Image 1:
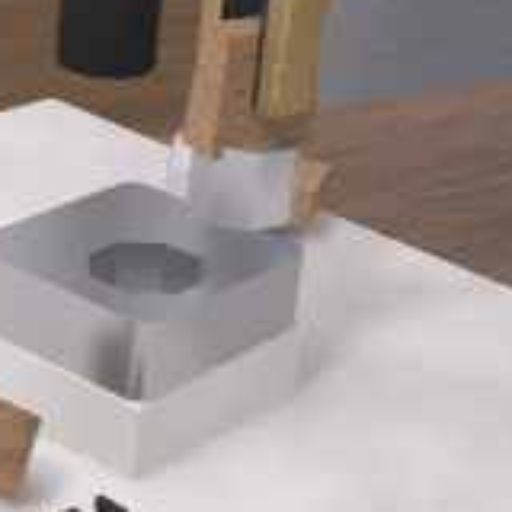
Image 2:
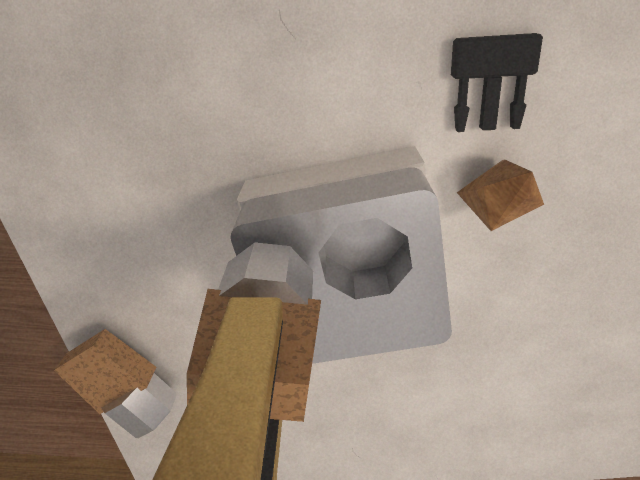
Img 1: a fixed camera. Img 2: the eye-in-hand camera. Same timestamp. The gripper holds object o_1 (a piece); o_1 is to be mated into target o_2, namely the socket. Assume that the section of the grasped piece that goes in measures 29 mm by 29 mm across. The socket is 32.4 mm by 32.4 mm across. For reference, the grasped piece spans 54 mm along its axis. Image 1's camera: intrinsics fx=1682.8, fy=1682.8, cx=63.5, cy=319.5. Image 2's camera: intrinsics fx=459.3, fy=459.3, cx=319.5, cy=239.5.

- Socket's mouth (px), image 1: (147, 267)
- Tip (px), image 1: (239, 209)
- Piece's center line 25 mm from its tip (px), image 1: (249, 127)
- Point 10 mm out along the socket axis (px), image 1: (150, 233)
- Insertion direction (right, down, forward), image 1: [-0.06, 0.89, 0.45]
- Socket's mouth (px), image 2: (365, 260)
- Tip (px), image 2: (270, 278)
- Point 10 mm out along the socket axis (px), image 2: (367, 275)
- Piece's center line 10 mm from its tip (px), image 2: (267, 295)
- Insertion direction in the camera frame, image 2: [0.02, -0.47, 0.88]
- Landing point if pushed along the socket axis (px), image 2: (273, 264)
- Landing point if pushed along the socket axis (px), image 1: (236, 240)
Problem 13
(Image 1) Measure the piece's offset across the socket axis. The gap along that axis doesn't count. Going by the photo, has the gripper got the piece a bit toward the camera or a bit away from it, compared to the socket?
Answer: A bit away from the camera, 24.0 mm.
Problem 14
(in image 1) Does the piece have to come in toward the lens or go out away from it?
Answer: in
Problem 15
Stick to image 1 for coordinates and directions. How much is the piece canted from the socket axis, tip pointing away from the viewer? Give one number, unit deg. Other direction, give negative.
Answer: 0
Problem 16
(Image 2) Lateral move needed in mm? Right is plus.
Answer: 33.8 mm
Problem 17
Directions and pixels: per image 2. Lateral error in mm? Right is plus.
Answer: -33.8 mm
